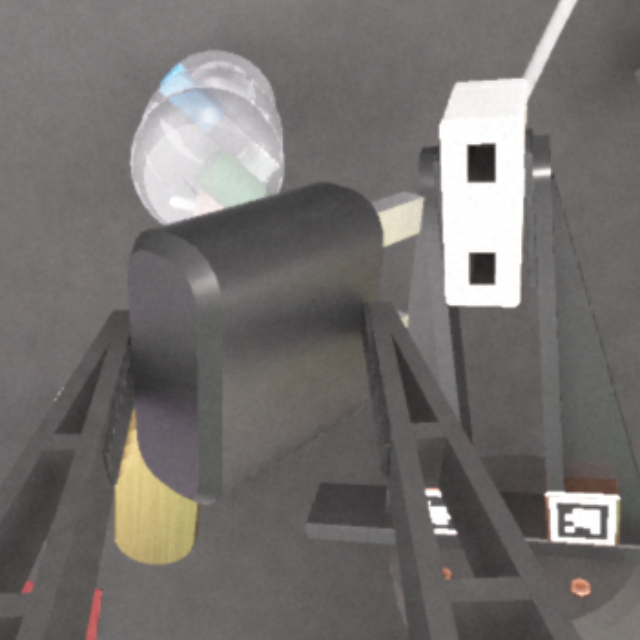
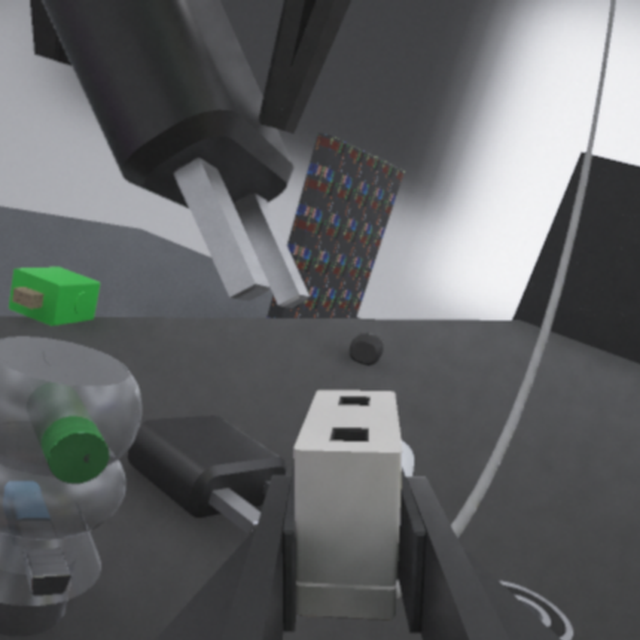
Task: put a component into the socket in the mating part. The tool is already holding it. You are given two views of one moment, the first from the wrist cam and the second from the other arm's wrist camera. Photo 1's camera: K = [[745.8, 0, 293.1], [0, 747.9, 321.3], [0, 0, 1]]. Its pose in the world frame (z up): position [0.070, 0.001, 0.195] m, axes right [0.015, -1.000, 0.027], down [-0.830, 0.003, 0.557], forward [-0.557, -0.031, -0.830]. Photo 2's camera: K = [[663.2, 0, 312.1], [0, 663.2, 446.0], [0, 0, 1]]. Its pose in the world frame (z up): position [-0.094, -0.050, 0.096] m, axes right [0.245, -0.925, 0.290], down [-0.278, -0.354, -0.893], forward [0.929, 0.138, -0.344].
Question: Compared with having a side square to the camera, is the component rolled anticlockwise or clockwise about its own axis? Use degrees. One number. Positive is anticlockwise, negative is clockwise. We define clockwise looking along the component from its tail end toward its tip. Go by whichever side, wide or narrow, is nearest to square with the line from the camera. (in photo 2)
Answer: -14
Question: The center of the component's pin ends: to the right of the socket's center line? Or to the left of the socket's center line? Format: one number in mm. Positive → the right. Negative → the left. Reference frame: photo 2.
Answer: -12.0
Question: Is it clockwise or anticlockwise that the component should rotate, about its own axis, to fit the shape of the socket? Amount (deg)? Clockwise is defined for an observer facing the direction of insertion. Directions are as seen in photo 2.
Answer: anticlockwise, 7°
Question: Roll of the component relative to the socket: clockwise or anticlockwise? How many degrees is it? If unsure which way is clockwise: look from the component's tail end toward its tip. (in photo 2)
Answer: clockwise, 7°
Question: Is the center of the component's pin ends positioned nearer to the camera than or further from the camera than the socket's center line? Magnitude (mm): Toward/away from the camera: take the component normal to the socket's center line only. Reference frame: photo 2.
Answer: nearer, 0.5 mm
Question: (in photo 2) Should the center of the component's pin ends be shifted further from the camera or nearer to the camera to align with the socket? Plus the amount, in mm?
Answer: further, 0.5 mm
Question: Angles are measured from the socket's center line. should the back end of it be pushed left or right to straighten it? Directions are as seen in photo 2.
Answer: right
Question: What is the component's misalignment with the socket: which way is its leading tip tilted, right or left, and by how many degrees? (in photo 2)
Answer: Right, 24 degrees
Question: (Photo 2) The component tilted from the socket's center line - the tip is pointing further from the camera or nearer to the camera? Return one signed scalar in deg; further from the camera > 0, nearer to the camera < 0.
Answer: -14
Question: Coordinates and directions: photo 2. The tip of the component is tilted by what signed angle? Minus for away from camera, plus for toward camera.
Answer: +14°
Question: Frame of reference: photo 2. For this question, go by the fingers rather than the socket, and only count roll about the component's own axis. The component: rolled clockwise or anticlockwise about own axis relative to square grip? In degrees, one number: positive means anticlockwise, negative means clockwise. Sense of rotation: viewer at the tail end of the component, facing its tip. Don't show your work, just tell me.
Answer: -6
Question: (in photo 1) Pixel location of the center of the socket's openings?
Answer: [481, 218]
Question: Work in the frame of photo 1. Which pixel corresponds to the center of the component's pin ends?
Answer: [406, 270]
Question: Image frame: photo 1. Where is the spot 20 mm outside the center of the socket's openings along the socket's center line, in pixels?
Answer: [473, 268]
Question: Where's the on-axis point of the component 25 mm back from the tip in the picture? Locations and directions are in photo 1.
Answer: [314, 312]
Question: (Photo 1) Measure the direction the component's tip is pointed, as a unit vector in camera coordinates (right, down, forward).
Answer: [0.68, -0.31, 0.67]
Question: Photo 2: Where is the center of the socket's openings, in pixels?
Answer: [352, 415]
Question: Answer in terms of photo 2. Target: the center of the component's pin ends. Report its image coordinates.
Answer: [275, 299]
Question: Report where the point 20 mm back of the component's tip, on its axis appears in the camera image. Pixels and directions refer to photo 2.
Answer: [220, 177]
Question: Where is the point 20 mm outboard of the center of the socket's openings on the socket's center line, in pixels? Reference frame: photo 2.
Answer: [354, 287]
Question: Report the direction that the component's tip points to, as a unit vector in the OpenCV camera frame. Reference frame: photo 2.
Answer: [0.41, 0.91, 0.05]
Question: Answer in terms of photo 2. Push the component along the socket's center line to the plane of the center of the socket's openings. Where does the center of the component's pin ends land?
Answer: [277, 416]
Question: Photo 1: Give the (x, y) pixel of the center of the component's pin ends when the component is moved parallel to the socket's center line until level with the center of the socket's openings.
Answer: [420, 226]
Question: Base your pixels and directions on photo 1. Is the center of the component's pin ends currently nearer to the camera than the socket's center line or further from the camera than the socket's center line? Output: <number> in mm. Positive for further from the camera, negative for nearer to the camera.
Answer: 4.4
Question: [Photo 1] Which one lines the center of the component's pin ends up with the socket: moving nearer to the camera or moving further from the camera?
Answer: nearer
